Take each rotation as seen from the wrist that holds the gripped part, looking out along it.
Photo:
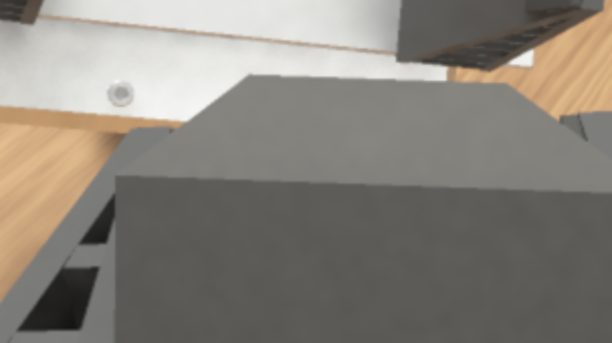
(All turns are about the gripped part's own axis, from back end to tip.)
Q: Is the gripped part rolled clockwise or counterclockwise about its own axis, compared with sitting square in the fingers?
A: clockwise

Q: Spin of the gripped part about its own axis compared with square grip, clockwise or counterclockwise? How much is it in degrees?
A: clockwise, 4°
